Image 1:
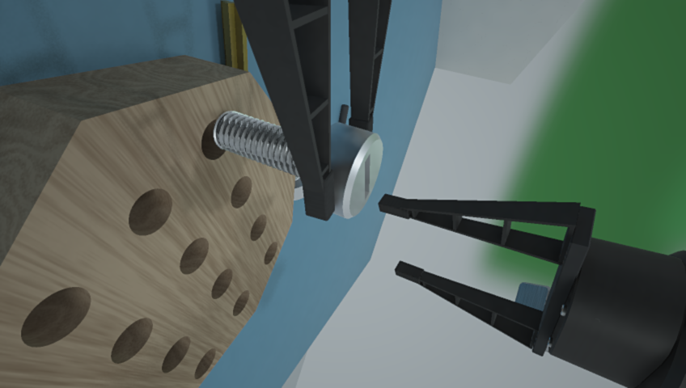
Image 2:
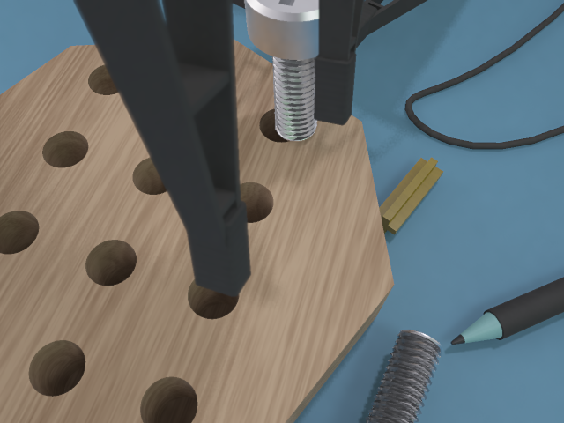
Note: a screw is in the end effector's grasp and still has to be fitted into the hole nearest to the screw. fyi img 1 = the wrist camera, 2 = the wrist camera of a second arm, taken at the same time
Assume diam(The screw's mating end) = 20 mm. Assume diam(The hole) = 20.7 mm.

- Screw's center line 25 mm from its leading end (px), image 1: (267, 143)
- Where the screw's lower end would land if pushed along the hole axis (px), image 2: (296, 128)
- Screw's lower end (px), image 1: (226, 129)
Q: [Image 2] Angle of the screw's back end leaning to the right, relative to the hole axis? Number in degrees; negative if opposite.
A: -3
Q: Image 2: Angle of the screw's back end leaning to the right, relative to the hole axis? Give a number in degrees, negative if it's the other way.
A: -3
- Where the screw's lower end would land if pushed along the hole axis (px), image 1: (225, 129)
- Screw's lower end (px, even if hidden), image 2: (296, 127)
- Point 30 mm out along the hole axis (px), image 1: (269, 157)
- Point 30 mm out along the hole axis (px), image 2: (282, 81)
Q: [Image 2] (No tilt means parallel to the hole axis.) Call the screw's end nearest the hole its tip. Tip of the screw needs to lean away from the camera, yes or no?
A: Yes
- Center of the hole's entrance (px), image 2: (280, 124)
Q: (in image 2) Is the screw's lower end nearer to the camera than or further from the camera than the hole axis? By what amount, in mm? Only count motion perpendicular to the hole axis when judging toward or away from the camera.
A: 1 mm nearer
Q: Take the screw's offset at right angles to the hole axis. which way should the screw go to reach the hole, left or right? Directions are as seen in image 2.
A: left
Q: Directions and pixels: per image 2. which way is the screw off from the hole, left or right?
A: right
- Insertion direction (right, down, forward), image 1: [-0.92, -0.32, 0.24]
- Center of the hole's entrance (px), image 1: (216, 139)
